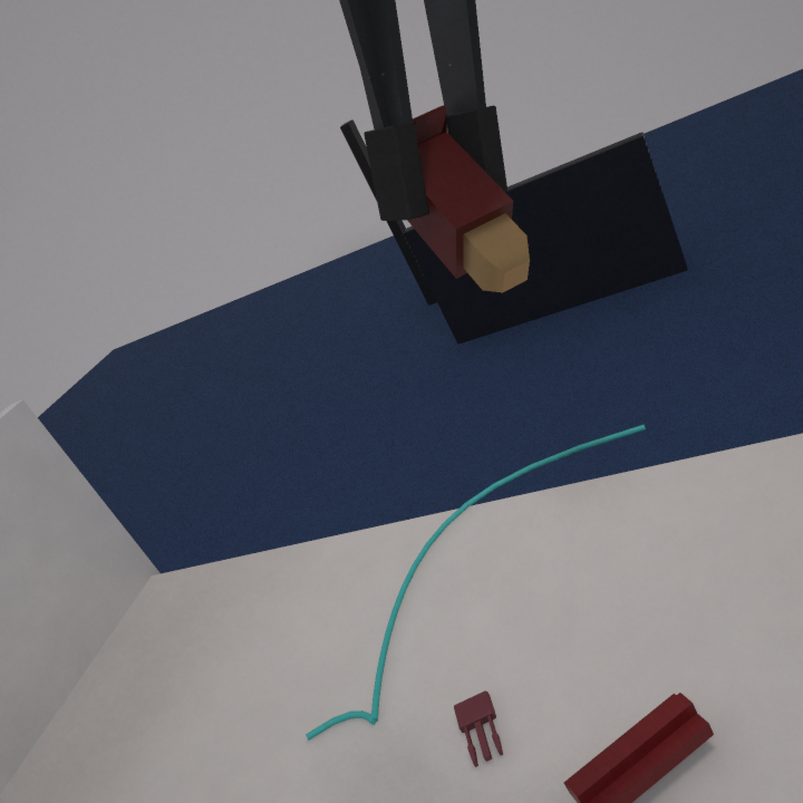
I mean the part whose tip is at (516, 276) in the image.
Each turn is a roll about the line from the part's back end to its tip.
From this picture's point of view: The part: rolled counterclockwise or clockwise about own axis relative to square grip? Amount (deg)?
counterclockwise, 17°
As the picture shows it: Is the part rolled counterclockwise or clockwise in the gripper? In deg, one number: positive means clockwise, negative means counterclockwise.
-17
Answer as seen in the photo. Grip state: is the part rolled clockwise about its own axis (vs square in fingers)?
no
